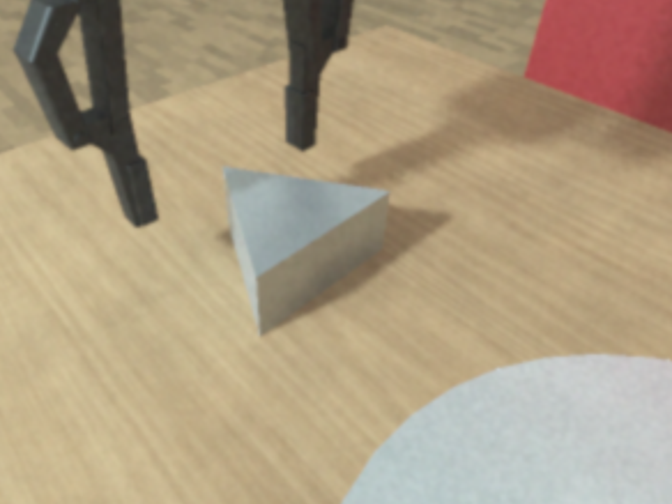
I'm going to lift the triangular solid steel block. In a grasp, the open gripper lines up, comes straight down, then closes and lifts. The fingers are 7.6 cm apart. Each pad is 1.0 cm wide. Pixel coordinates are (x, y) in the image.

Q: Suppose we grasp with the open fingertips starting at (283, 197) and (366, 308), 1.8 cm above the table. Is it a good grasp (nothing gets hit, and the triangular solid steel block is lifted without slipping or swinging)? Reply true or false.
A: false
